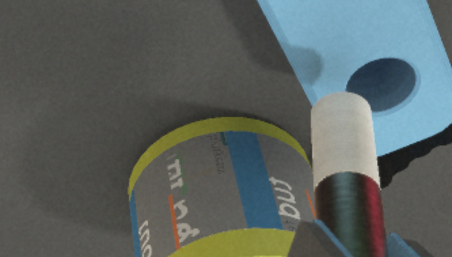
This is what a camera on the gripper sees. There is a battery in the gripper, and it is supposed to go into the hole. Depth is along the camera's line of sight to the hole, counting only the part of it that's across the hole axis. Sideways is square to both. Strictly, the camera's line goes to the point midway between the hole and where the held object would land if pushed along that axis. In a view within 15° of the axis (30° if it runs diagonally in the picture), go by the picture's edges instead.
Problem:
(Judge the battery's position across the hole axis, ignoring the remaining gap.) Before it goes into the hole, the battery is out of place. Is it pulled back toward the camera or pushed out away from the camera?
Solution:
Pulled back
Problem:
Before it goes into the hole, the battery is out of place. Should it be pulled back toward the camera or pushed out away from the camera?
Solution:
Pushed out
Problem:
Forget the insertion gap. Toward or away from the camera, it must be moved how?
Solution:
Away from the camera
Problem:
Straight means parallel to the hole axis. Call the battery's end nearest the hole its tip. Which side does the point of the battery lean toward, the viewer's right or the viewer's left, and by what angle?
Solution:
The viewer's right, 10.5°
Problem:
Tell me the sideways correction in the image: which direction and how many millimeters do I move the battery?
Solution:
Right, 8.5 mm
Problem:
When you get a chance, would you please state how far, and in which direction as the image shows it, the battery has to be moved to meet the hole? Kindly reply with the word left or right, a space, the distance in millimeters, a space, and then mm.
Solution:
right 8.5 mm
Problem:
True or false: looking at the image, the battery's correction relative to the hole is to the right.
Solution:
True
